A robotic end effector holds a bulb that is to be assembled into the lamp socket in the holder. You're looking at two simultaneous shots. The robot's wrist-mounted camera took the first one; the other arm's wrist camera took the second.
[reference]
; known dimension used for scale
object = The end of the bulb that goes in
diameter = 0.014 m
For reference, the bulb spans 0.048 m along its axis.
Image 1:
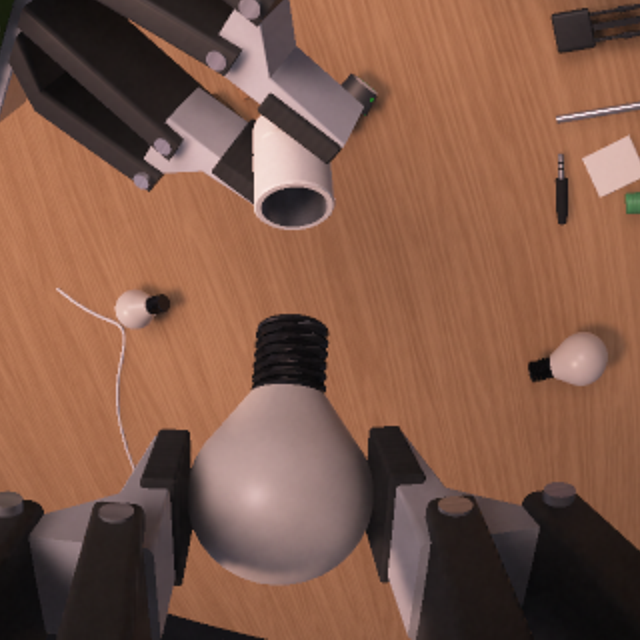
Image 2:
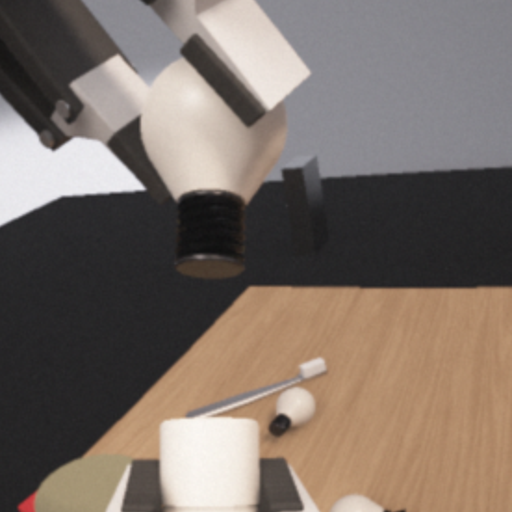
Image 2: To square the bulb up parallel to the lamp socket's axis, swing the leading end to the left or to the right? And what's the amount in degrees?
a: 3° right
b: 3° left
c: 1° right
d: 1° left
a
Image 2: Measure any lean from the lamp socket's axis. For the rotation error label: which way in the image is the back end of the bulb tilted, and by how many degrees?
Right, 3°
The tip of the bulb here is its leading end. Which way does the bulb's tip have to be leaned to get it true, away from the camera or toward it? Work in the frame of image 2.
Toward
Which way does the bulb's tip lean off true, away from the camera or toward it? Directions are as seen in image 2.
Away
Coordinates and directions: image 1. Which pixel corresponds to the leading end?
(292, 328)
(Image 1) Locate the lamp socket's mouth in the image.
(294, 207)
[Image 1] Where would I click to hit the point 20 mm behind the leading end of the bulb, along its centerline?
(285, 428)
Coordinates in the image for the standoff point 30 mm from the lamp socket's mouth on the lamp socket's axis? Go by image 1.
(300, 333)
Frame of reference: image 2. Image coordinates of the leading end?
(209, 269)
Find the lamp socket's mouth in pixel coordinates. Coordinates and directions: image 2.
(209, 422)
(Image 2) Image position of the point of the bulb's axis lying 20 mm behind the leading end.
(212, 175)
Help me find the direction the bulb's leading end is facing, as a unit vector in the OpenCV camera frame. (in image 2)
[-0.05, 0.93, -0.36]
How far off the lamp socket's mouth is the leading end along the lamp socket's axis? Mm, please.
29 mm
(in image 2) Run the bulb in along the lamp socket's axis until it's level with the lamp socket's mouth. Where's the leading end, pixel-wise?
(210, 421)
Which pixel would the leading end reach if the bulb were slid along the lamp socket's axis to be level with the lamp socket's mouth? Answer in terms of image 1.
(287, 206)
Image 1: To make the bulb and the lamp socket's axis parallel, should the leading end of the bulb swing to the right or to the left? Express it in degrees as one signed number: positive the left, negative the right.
5
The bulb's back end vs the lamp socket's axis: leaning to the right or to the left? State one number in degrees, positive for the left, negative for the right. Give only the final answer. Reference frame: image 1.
5
